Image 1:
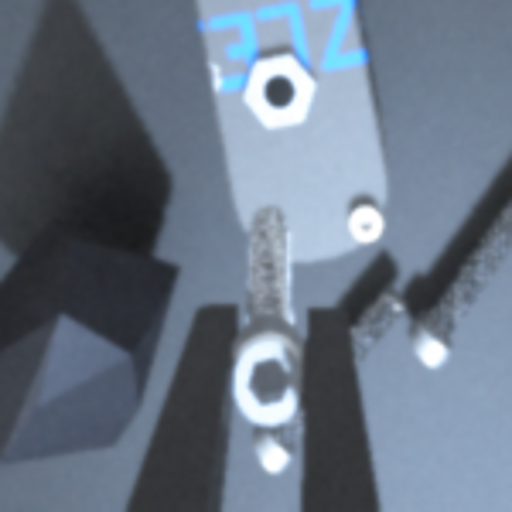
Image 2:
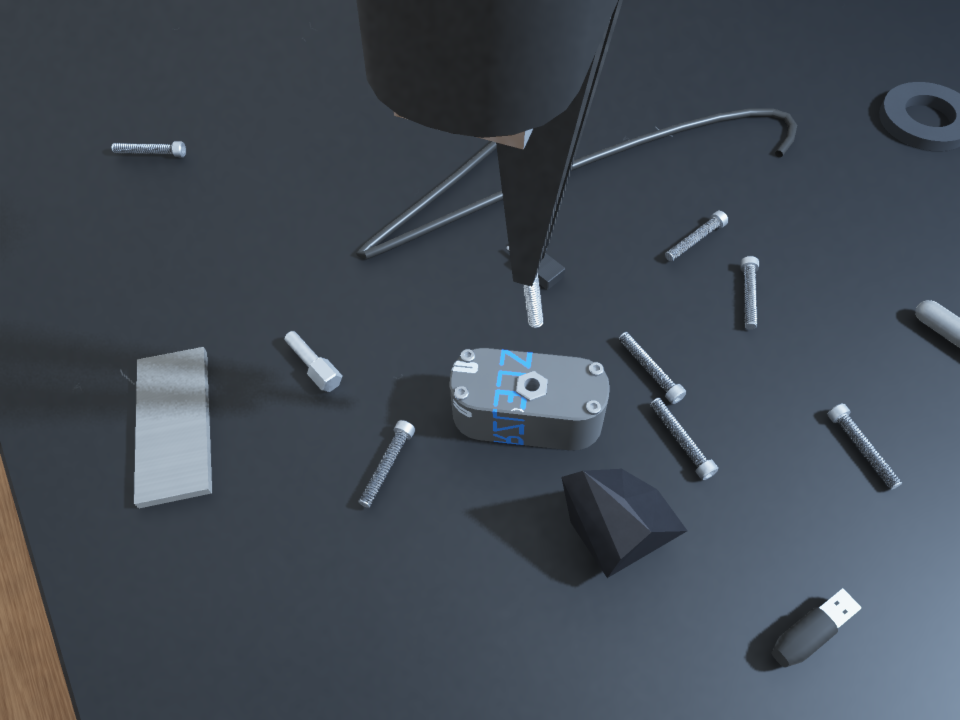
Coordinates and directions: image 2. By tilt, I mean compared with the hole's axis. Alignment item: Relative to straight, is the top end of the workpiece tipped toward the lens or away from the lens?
The top end is tipped 4° away from the lens.

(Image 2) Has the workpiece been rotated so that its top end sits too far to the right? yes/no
no
